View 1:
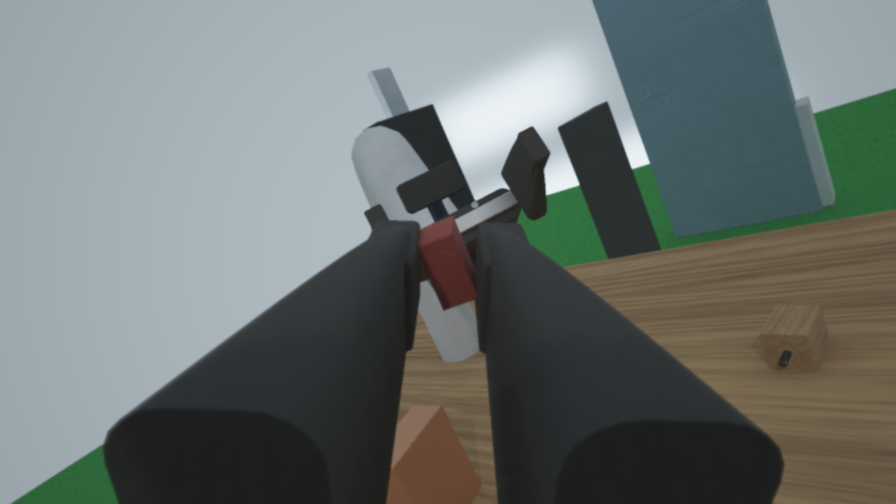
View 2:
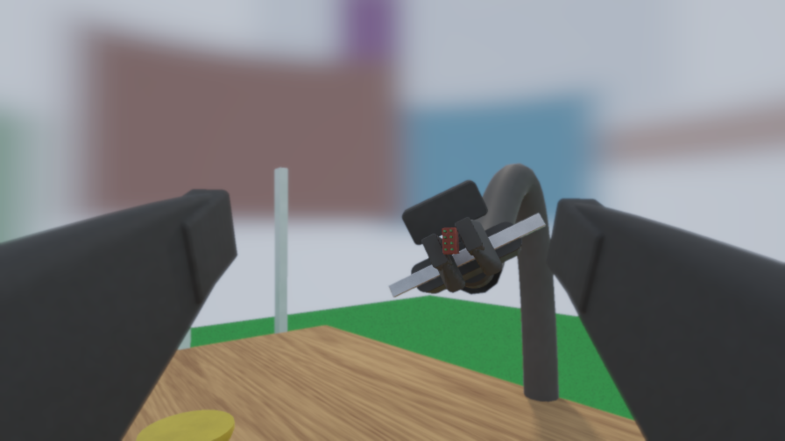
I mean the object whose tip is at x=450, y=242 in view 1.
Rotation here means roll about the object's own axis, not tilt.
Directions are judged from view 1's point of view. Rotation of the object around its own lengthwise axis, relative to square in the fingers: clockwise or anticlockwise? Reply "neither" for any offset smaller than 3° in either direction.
Anticlockwise
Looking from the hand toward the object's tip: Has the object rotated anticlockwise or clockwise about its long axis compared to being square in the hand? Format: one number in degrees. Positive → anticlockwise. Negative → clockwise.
23
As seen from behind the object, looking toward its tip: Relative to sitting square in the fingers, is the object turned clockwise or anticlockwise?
Anticlockwise
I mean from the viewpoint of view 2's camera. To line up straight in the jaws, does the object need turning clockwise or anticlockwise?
Anticlockwise
